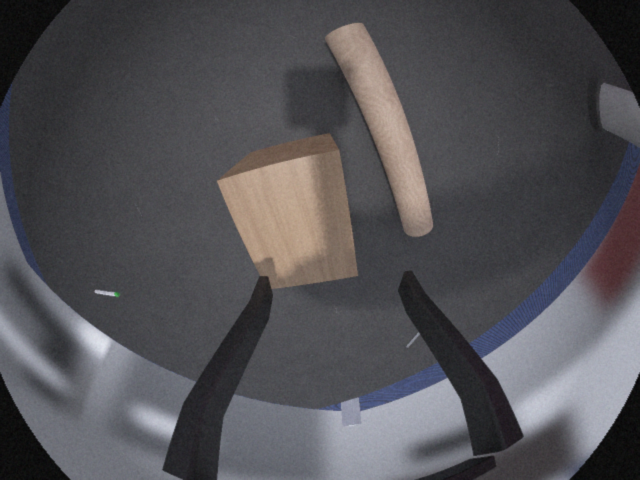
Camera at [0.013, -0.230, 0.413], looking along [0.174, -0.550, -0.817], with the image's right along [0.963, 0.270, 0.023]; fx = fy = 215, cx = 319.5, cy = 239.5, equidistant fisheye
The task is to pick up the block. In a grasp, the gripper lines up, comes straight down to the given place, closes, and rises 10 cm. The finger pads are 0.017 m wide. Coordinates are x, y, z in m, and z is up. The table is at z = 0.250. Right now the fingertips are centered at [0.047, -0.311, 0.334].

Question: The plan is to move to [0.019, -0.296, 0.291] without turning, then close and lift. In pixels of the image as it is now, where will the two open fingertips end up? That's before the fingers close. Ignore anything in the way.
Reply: [243, 215] and [354, 211]

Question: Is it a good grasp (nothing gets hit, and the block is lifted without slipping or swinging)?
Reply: Yes
